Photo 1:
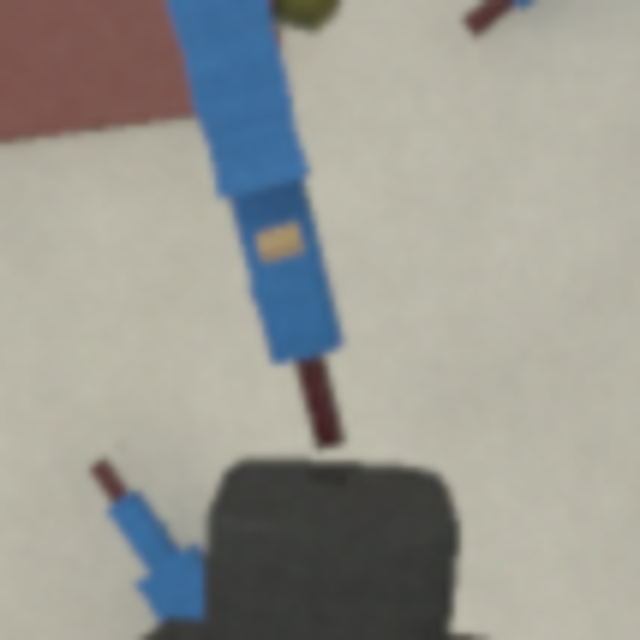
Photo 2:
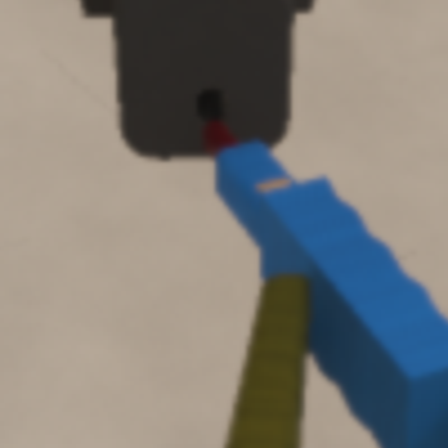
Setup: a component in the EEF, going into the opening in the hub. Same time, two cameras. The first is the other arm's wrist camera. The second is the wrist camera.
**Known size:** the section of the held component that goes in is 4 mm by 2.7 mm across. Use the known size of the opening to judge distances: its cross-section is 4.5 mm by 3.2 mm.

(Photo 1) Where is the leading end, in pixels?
(330, 443)

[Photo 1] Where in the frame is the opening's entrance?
(329, 477)

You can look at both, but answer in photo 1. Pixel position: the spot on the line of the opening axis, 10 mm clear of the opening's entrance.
(337, 355)

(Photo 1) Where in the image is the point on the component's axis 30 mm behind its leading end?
(237, 70)

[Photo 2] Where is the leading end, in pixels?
(213, 135)

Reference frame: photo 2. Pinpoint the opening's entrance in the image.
(211, 106)

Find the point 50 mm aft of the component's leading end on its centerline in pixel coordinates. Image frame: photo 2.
(430, 404)

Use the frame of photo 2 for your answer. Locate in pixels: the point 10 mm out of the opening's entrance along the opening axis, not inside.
(219, 154)

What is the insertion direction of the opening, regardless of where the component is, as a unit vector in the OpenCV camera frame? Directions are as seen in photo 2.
[-0.17, -0.52, 0.84]

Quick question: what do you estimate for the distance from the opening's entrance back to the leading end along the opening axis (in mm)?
2 mm

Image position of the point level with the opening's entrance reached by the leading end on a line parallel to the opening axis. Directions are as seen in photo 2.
(211, 124)

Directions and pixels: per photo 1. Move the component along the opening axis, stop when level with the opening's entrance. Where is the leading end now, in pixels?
(329, 470)

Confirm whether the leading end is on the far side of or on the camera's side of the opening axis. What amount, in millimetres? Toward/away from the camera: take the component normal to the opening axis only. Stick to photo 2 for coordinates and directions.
Far side, 2 mm

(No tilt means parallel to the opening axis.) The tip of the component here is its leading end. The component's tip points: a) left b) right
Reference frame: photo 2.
a

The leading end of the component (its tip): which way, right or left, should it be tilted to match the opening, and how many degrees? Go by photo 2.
Right, 17°

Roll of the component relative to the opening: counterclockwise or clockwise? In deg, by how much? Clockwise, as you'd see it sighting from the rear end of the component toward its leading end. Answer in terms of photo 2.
Hard to tell from this view: somewhere between 10 degrees clockwise and 24 degrees counterclockwise. A closer look or another angle would help.

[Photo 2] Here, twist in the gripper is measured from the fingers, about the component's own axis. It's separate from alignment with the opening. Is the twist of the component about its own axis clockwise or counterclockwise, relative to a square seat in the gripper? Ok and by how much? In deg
Can't tell exactly from this view: somewhere between 1 degree clockwise and 33 degrees counterclockwise. I'd look again from closer, or from another side.
